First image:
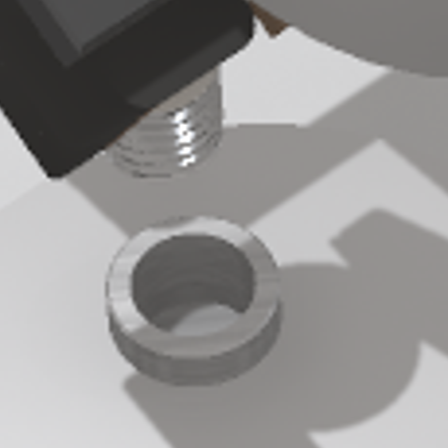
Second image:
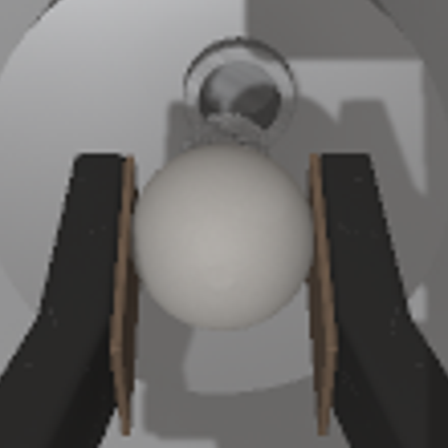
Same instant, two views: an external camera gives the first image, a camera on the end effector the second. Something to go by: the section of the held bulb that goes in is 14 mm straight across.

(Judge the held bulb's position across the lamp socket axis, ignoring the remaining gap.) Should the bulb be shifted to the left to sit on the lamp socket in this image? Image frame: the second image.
No
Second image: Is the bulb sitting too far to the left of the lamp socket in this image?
Yes
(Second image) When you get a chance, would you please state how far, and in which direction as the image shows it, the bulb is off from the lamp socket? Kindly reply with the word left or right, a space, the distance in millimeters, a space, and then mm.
left 2 mm
